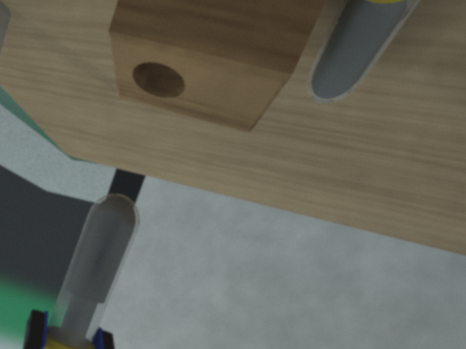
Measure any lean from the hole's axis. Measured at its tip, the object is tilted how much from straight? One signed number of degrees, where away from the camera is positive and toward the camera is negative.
-2.3°
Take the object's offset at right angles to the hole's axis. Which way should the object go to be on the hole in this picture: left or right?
left
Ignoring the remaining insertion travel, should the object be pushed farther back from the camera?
Yes.
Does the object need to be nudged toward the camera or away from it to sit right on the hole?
Away from it
